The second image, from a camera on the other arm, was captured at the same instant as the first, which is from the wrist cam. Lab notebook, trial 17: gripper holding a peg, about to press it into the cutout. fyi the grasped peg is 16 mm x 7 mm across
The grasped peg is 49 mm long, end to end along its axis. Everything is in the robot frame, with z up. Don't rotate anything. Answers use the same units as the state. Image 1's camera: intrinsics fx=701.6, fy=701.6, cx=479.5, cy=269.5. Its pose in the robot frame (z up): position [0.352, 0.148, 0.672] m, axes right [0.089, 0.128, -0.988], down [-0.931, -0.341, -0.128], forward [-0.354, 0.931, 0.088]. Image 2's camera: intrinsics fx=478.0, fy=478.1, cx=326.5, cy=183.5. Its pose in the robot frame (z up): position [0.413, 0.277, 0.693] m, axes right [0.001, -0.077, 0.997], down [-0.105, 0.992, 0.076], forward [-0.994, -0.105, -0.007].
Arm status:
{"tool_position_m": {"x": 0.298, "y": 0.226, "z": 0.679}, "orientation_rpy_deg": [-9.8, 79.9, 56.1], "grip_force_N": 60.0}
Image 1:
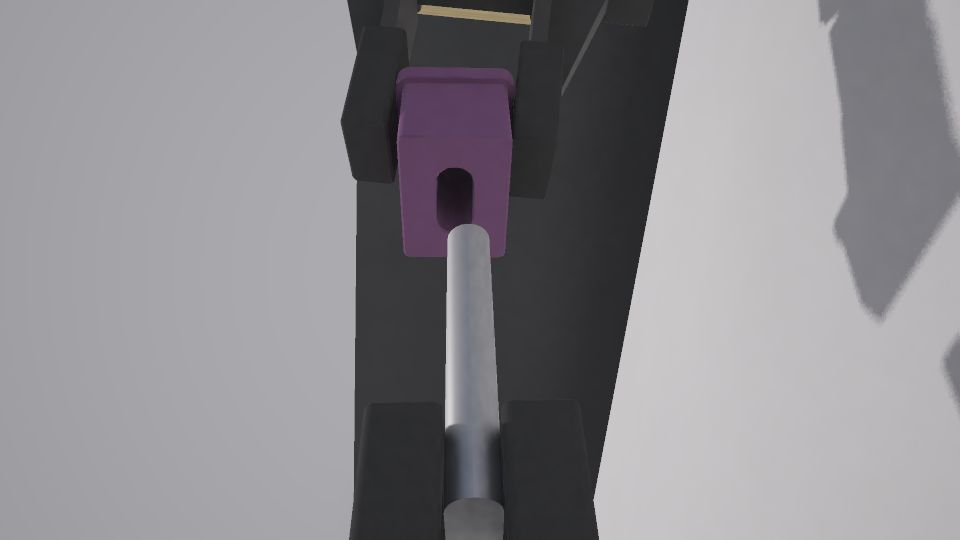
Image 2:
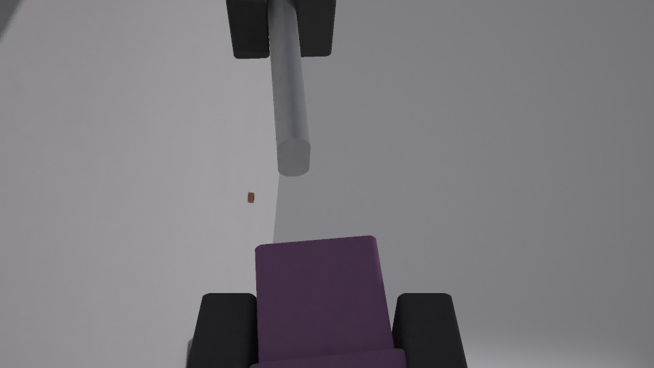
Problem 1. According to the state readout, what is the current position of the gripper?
{"x": 0.298, "y": 0.226, "z": 0.679}
